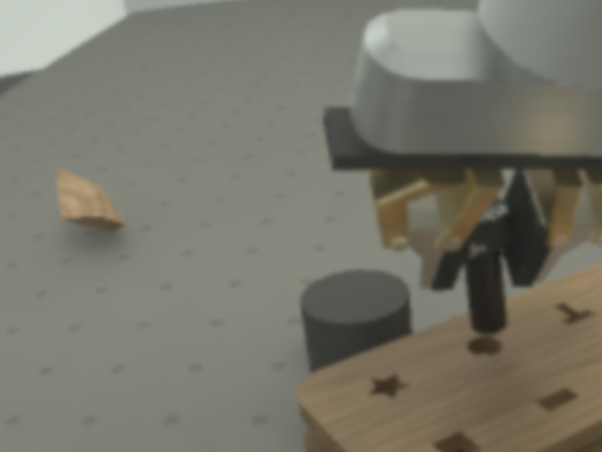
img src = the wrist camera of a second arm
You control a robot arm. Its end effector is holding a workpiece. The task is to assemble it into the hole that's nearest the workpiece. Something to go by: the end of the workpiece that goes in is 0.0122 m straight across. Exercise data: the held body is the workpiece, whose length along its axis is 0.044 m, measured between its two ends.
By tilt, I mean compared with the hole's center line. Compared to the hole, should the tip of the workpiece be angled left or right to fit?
Left.

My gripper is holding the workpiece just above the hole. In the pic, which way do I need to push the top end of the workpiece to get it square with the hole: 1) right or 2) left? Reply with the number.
1

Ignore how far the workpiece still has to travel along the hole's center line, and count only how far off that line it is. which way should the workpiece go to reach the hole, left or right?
left

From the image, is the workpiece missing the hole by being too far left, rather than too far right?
No

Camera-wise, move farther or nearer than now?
Farther
